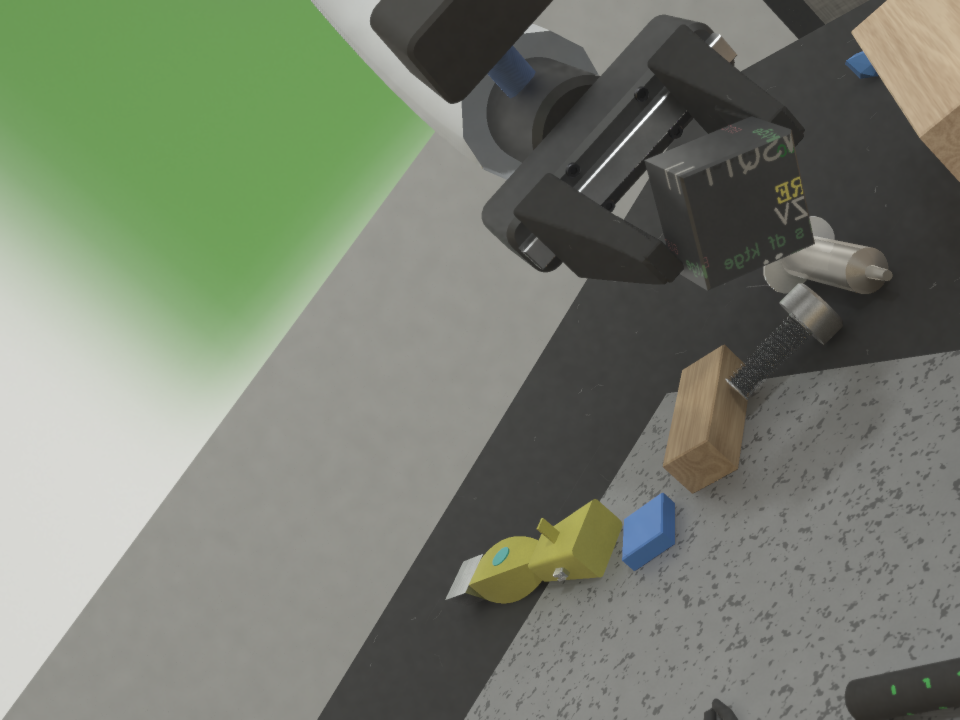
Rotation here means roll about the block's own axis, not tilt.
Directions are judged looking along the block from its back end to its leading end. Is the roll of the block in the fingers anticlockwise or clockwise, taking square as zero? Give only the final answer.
anticlockwise
